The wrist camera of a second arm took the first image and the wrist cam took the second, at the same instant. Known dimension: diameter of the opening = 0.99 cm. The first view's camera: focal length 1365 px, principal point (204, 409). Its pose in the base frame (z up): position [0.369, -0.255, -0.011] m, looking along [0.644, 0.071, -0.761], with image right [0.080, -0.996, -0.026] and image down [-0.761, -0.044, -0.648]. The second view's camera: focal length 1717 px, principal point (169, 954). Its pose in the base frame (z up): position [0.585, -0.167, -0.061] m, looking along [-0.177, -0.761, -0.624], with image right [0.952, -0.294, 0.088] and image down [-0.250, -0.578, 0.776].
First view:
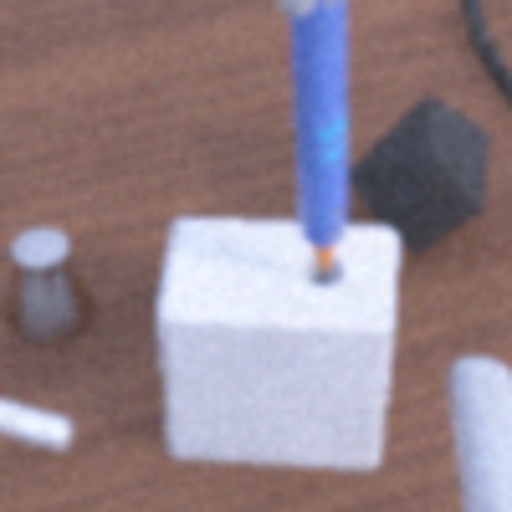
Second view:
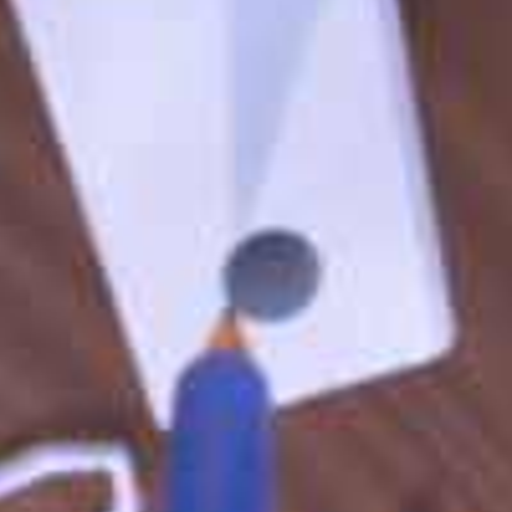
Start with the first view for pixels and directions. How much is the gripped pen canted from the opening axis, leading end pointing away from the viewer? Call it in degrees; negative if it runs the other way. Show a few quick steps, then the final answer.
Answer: If it were straight, the gripped pen would be seen about 46° from end-on
It's seen about 38° from end-on
Its tail end leans 46 - 38 = 8° toward the viewer, so its leading end points away from the viewer
So: 8

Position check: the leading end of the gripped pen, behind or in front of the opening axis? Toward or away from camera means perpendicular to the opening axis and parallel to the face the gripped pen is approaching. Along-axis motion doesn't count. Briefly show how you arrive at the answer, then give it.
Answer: The first view: leading end at (324, 275), opening at (324, 270)
The second view: leading end at (228, 310), opening at (271, 277)
Let g be the gap along the axis, d the offset away from the first view's camera, and s the offset to the right in the first view
s ≈ 0.2 mm
In the first view it looks -1.1 mm out along the axis: 0.72 g + 0.69 d = -1.1
In the second view it looks -4.7 mm across the axis (right is positive): 1.0 d + 0.02 s = -4.7
Solving: g = 3.0 mm, d = -4.7 mm
So: In front

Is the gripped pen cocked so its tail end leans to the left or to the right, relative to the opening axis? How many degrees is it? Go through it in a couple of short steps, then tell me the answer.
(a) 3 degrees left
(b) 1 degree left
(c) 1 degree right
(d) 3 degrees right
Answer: Leading end at (324, 275)
50 mm back along its center line: (319, 102)
If it were straight, that would be at (336, 77)
The difference has a component of 14.6 px to the left
At about 5.56 px/mm, that's 14.6 / 5.56 = 2.6 mm
Its tail end leans asin(2.6 / 50) = 3° that way, so its leading end points to the right
So: a
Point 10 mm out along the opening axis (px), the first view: (326, 235)
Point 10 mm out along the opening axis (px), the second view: (285, 333)
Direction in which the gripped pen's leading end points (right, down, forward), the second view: [0.06, -0.77, 0.63]
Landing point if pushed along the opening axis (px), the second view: (225, 293)
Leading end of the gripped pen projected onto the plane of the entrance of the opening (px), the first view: (324, 286)

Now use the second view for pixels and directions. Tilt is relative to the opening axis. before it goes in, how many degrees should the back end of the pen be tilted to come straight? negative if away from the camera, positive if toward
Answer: -3°

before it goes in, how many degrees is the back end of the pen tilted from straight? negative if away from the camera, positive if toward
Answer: +3°
